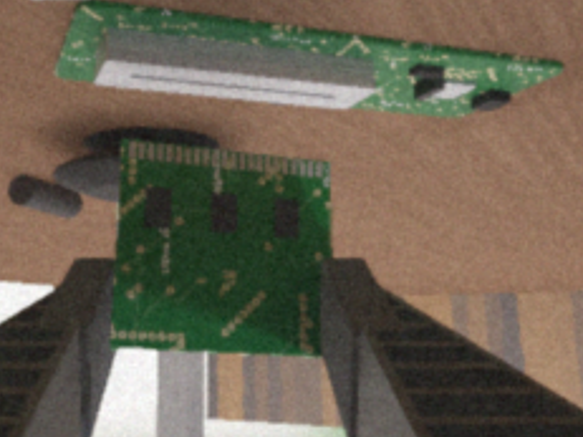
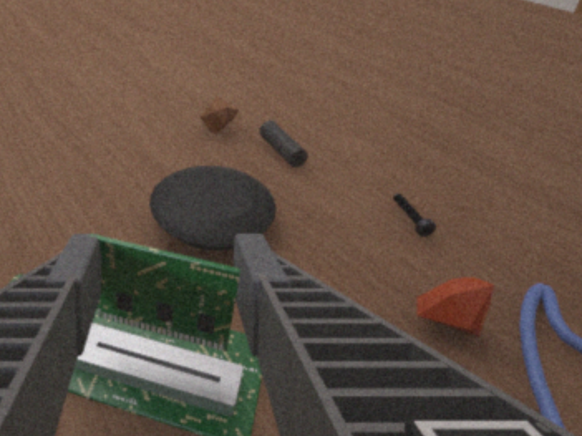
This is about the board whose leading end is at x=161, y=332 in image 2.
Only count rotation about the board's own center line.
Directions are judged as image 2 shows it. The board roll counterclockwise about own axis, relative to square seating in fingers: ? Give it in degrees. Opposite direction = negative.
-16
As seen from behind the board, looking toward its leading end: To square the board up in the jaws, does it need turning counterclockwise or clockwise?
Counterclockwise
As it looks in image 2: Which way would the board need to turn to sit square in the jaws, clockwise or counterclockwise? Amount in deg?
16° counterclockwise
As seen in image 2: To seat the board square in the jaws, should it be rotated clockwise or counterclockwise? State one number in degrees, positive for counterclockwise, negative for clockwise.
16
